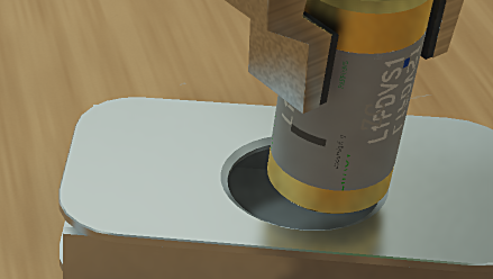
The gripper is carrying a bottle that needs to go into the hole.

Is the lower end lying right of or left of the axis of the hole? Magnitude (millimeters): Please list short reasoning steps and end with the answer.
Lower end at [327, 179], hole at [303, 180]
Gap along the axis ≈ 4.8 mm
Pushed straight in, it lands at [325, 193]
Its miss has a component of 22.9 px right
Scale that way ≈ 3.73 px/mm
Offset = 22.9 / 3.73 = 6.1 mm
So: right, 6.1 mm
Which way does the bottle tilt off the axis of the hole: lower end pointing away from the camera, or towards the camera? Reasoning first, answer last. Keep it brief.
If it were straight, the bottle would be seen about 55° from end-on
It's seen about 51° from end-on
Its back end leans 55 - 51 = 4° towards the camera, so its lower end points away from the camera
So: away
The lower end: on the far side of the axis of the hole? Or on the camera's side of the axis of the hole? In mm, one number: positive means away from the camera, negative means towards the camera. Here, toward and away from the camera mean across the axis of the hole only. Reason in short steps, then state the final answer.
Lower end at [327, 179], hole at [303, 180]
Gap along the axis ≈ 4.8 mm
Pushed straight in, it lands at [325, 193]
Its miss has a component of 10.6 px towards the camera
Scale that way ≈ 2.1 px/mm
Offset = 10.6 / 2.1 = 5.0 mm
So: -5.0
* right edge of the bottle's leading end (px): [380, 187]
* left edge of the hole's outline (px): [228, 171]
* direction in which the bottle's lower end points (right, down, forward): [0.02, 0.72, 0.69]
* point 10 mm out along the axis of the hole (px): [307, 150]
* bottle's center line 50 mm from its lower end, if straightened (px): [352, 12]
